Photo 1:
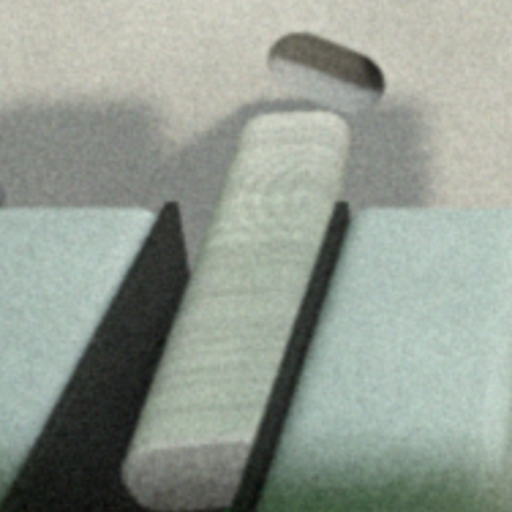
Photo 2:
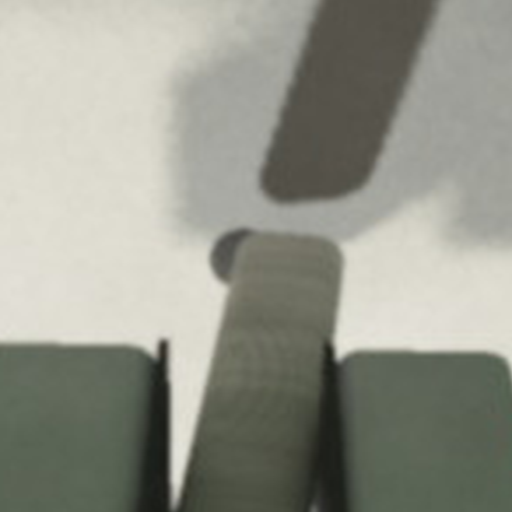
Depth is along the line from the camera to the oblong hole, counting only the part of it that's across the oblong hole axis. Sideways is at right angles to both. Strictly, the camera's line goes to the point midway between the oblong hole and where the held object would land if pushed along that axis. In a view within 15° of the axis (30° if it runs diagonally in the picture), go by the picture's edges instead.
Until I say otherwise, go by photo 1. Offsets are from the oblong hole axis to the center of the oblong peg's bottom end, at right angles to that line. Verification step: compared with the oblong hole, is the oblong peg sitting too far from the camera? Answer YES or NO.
YES
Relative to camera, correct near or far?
Near
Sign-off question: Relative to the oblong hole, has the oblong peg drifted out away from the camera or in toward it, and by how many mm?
Out away from the camera, 4.9 mm
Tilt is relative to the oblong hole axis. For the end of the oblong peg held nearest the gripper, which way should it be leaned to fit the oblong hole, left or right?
left
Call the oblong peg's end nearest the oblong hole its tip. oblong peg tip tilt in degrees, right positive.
-4
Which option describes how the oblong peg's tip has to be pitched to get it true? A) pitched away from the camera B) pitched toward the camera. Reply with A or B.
B
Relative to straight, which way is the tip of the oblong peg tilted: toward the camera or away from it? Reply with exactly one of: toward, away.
away
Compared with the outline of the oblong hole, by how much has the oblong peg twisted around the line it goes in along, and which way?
Anticlockwise, 26°.
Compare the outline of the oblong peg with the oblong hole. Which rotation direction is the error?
Counterclockwise
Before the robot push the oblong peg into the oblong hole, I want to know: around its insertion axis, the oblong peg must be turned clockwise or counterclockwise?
Clockwise
